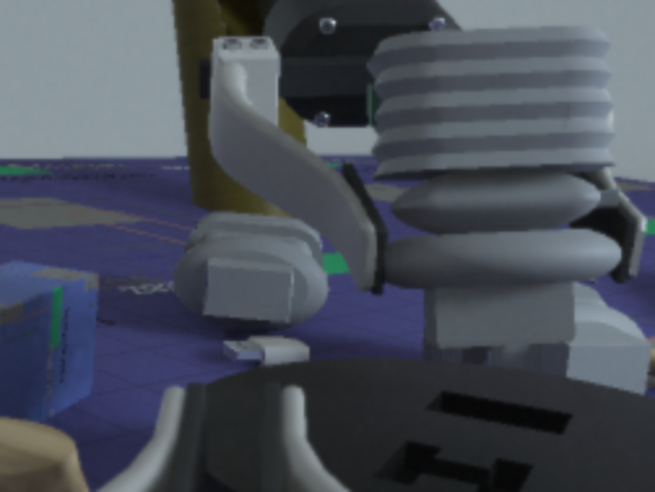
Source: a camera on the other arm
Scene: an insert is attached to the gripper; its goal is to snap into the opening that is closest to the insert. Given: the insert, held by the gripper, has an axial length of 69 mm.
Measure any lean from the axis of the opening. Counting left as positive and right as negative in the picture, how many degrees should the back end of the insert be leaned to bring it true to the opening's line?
-9°
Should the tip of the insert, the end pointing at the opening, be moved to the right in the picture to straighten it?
No
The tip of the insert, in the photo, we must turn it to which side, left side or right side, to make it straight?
left
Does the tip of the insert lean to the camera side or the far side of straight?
It leans to the camera side, by 8°.
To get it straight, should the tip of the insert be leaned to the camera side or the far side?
Lean it 8° to the far side.
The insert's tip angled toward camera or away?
toward
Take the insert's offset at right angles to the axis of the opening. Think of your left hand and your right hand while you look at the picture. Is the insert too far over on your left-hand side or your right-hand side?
It's too far over on the left-hand side.
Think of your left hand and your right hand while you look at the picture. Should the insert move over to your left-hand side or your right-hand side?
It should move over to the right-hand side.
